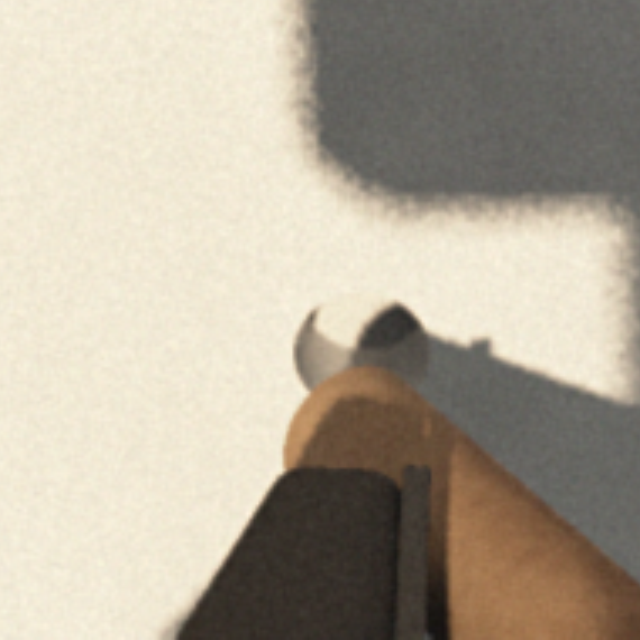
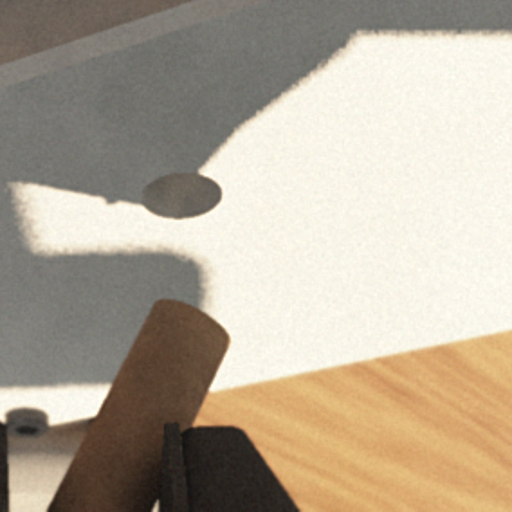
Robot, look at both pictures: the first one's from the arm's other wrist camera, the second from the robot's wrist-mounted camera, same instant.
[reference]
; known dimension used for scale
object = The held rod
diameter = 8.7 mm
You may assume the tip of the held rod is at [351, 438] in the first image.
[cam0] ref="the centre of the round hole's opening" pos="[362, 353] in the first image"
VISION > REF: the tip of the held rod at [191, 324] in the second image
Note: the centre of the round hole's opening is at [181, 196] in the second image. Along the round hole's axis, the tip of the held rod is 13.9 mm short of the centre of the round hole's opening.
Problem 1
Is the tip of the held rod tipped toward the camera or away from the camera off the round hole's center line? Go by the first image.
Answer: Away

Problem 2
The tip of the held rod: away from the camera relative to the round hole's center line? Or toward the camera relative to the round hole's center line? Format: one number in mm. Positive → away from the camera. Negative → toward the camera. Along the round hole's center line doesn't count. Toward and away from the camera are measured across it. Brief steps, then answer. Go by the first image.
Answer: The first image: tip at [351, 438], round hole at [362, 353]
The second image: tip at [191, 324], round hole at [181, 196]
Let g be the gap along the axis, d the offset away from the first image's camera, and s the offset to the right in the first image
s ≈ -0.2 mm
In the first image it looks 4.7 mm out along the axis: 0.51 g + 0.86 d = 4.7
In the second image it looks 13.0 mm out along the axis: 0.83 g - 0.56 d - 0.09 s = 13.0
Solving: g = 13.8 mm, d = -2.7 mm
So: -2.7

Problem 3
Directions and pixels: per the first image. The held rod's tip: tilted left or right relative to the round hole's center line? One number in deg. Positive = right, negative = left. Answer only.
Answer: -29

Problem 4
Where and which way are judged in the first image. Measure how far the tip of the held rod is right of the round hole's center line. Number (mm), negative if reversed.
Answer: -0.2
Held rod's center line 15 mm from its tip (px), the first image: [481, 562]
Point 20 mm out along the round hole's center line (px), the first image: [347, 544]
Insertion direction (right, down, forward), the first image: [-0.04, -0.28, 0.96]
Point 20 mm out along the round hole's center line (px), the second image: [197, 367]
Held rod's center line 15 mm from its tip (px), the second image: [126, 456]
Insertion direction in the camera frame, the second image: [0.00, -0.76, 0.65]
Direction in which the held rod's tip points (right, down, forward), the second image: [0.48, -0.73, 0.49]
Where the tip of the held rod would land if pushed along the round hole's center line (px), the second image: [181, 210]
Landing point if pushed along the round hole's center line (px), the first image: [361, 315]

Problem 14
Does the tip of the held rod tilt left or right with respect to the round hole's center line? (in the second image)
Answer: Right

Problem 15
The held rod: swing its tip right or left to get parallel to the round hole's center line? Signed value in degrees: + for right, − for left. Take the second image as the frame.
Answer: -29
